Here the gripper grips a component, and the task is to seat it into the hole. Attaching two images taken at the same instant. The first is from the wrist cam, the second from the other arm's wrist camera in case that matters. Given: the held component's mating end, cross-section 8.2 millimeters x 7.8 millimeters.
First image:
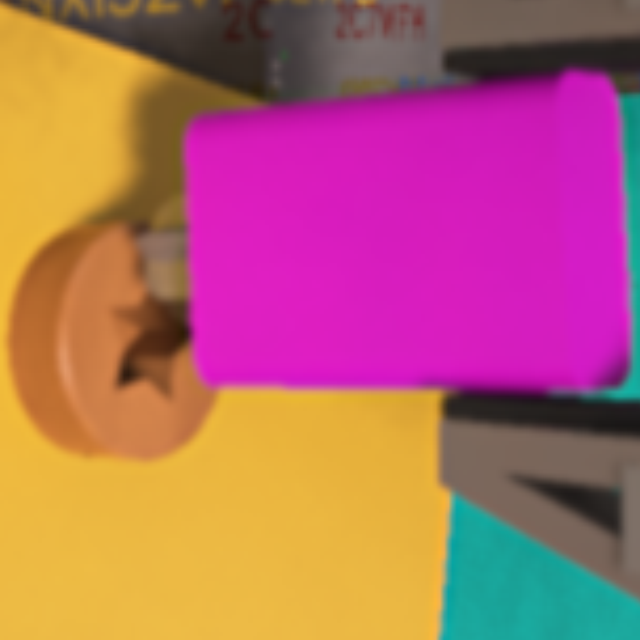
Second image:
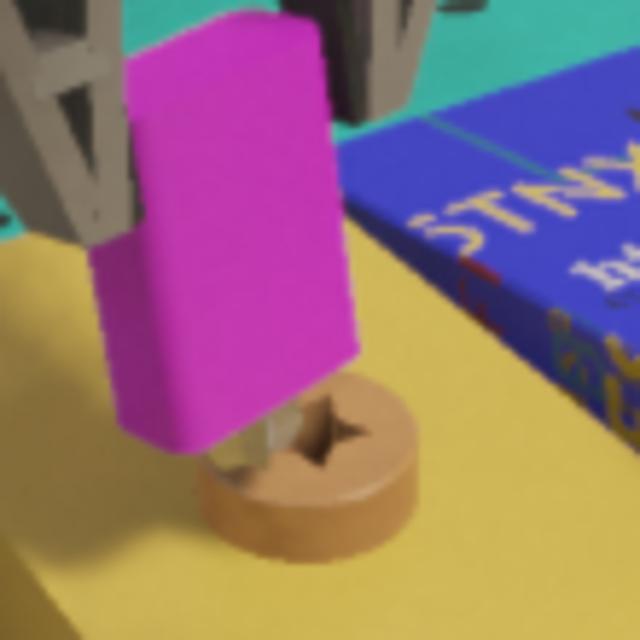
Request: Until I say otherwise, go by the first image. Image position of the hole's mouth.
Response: (150, 340)

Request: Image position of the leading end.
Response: (158, 253)

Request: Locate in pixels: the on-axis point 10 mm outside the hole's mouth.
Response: (249, 342)

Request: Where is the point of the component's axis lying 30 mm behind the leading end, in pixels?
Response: (539, 233)

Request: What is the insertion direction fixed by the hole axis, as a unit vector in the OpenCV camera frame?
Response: [-0.61, 0.05, 0.79]

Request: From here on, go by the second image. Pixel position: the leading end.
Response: (251, 451)

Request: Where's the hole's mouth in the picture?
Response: (306, 430)

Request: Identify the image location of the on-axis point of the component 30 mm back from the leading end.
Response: (196, 107)

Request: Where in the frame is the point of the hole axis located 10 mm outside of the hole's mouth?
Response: (304, 329)

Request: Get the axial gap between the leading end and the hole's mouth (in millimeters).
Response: 1.9 mm

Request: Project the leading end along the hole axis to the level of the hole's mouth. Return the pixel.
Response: (252, 470)

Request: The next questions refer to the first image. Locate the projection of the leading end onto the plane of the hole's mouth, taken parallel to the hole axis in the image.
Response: (141, 254)

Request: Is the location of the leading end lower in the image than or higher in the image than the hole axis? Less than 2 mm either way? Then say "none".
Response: Higher

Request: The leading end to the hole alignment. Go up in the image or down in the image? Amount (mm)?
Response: Down, 6.6 mm

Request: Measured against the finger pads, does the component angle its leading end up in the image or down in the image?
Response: Down

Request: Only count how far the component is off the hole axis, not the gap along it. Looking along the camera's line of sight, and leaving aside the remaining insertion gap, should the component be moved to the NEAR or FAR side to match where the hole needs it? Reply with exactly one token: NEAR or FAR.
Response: FAR

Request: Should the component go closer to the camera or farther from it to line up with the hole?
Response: Farther

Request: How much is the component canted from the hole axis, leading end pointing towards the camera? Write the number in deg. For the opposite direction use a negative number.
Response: 8

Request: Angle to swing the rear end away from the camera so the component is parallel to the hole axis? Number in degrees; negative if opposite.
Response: -8

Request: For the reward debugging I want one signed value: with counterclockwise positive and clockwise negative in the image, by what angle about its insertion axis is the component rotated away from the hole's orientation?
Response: 12°

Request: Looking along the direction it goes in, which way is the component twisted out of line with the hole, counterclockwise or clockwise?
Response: It's twisted 12° counterclockwise out of line.

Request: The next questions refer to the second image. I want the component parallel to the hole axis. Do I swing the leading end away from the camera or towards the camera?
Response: Away

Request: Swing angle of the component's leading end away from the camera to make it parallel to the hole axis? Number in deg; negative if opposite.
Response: 6
